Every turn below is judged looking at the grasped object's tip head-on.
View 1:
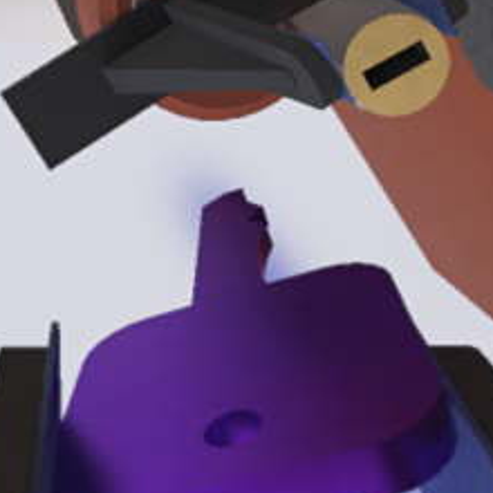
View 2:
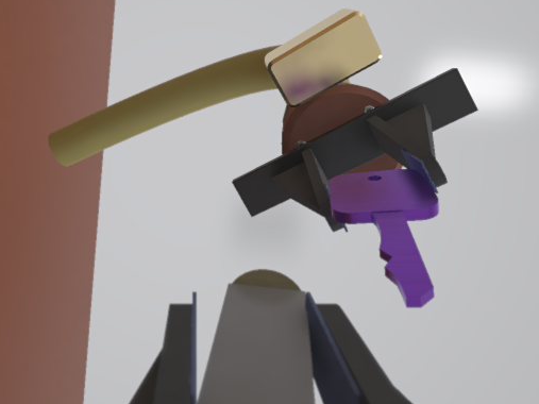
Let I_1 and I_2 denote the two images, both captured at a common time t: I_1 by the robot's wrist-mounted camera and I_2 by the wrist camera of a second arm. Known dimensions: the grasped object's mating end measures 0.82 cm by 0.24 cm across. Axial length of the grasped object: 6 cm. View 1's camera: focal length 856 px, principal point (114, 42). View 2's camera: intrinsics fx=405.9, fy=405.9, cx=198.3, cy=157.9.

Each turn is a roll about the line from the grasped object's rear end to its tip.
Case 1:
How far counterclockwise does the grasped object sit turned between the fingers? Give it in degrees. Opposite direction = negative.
-20
